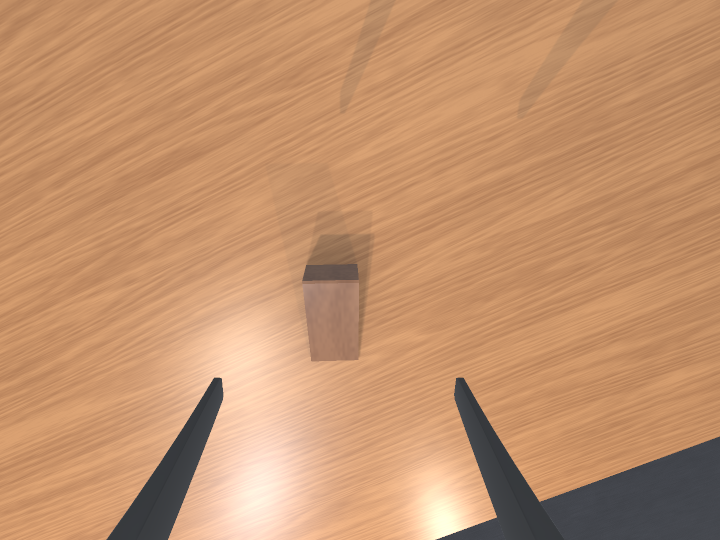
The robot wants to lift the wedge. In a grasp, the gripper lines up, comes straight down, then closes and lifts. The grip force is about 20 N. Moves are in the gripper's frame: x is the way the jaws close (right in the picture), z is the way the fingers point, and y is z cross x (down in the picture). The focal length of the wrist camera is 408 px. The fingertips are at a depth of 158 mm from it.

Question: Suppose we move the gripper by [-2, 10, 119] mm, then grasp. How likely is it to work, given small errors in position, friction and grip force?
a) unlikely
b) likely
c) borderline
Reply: b
